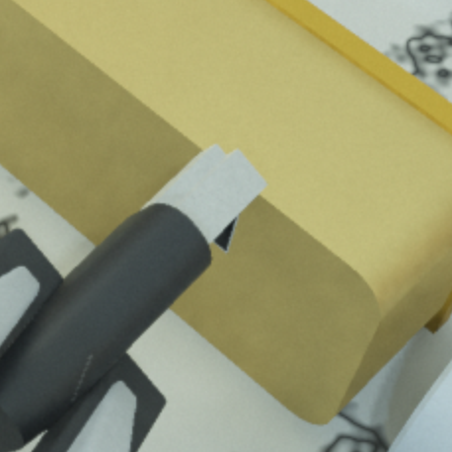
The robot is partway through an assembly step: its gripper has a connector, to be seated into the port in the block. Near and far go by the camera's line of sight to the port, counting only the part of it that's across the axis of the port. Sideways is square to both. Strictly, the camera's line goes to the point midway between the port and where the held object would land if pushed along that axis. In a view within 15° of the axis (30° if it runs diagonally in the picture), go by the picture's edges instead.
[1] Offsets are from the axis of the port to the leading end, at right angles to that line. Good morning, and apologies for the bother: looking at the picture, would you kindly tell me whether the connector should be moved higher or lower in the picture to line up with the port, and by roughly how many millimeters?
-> Lower, by 3 mm

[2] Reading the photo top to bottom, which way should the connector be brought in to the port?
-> Toward the bottom

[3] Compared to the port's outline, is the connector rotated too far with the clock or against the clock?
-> with

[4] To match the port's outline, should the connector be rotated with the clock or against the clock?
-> against

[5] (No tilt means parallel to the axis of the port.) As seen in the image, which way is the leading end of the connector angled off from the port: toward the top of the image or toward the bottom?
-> top

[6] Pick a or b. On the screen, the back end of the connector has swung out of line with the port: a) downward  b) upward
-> a

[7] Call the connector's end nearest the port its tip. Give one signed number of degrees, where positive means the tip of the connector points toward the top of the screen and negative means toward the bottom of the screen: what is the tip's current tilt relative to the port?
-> 3

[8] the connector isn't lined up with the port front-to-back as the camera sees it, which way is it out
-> forward, toward the camera
